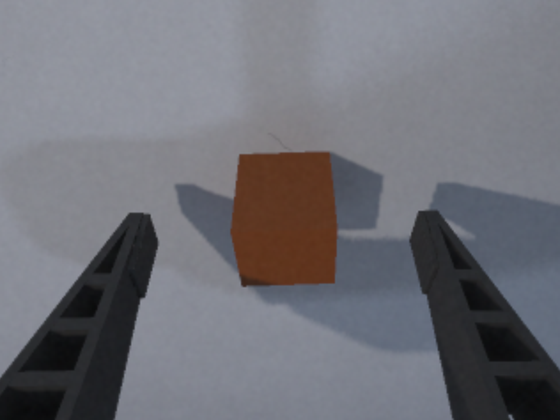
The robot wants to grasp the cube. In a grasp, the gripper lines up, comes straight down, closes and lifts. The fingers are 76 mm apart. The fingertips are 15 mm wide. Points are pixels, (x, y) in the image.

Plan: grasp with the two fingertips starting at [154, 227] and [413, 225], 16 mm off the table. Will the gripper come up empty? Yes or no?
No
